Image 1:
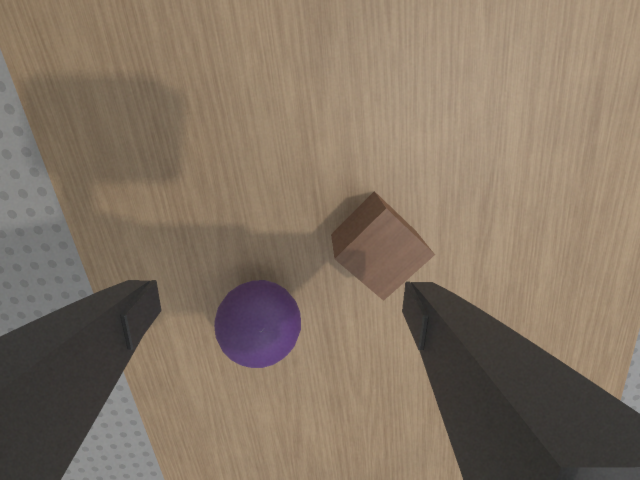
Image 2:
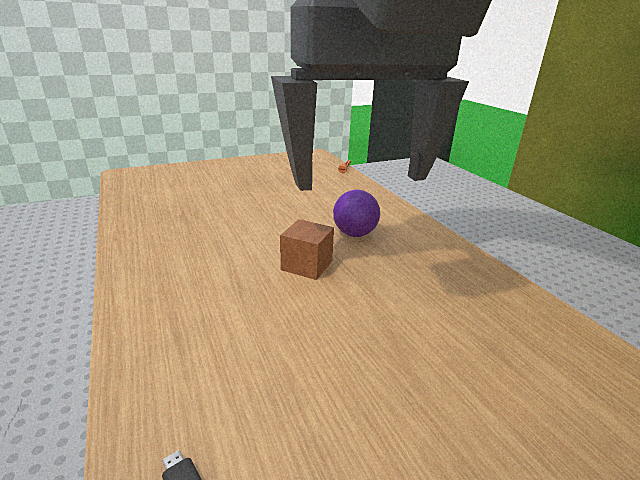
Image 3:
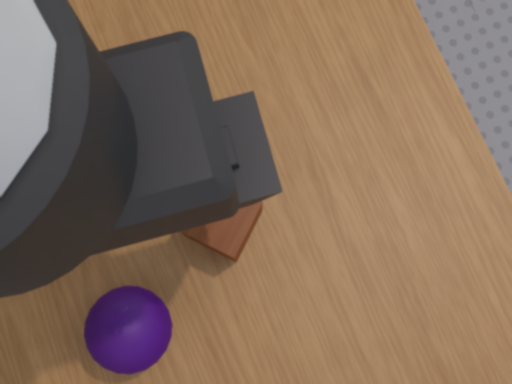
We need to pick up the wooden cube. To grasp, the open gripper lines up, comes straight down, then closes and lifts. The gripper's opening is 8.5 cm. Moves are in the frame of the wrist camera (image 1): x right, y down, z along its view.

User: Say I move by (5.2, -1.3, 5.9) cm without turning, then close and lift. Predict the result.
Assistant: It's held firmly, and lifts cleanly.

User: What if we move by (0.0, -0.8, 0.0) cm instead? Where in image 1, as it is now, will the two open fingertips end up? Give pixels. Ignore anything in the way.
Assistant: (159, 271) and (403, 272)

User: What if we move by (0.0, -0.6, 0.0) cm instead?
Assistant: (159, 276) and (403, 278)
